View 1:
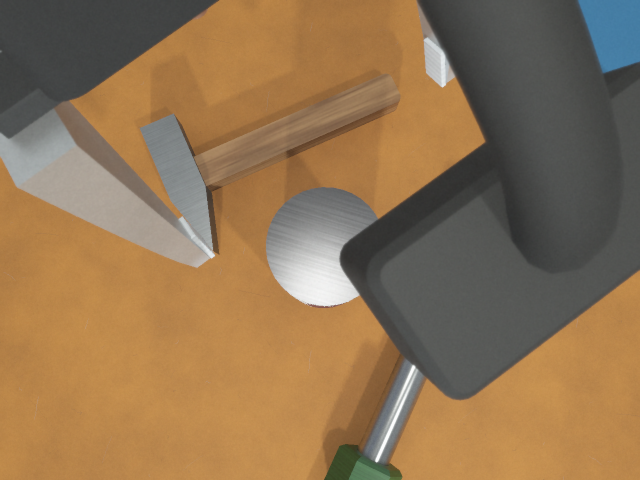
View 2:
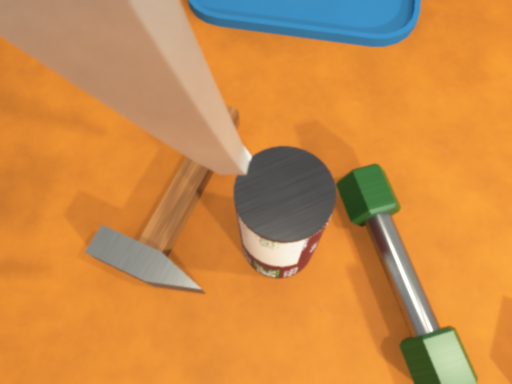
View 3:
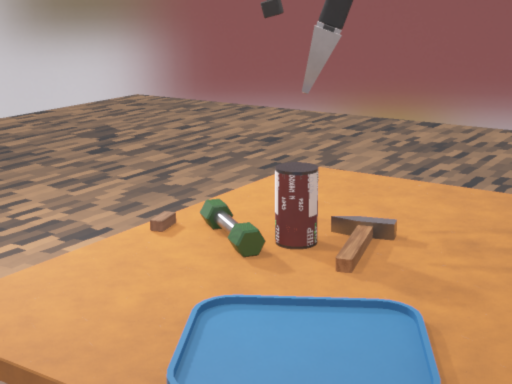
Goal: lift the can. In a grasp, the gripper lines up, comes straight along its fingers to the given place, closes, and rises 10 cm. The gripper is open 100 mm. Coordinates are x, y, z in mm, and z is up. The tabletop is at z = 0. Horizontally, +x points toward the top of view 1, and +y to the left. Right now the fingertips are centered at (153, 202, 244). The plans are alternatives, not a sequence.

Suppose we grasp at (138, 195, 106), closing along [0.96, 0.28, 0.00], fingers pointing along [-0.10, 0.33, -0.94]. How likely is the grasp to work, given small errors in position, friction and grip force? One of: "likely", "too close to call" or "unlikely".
likely

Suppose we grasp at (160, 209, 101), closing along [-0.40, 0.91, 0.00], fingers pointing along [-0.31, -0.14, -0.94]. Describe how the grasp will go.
It slips out as the fingers close.

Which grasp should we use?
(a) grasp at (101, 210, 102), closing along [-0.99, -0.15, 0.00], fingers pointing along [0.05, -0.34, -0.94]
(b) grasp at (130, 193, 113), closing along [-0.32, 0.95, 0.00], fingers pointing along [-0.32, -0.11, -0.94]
(b)

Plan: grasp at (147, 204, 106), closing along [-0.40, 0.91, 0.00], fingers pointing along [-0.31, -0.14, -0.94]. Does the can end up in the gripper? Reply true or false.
true

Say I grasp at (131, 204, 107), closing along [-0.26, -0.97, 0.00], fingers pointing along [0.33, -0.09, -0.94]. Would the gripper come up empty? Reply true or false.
false

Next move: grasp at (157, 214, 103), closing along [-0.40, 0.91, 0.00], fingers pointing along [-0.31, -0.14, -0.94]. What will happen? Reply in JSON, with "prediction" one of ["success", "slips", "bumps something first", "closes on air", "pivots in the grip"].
{"prediction": "slips"}

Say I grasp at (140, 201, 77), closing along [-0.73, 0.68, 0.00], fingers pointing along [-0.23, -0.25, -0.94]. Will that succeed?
Yes

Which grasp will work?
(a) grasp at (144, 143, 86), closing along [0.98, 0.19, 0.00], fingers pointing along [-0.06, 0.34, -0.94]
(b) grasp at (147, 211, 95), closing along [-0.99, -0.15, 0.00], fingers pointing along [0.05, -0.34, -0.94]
(b)

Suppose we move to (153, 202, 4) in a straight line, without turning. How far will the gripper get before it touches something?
About 218 mm
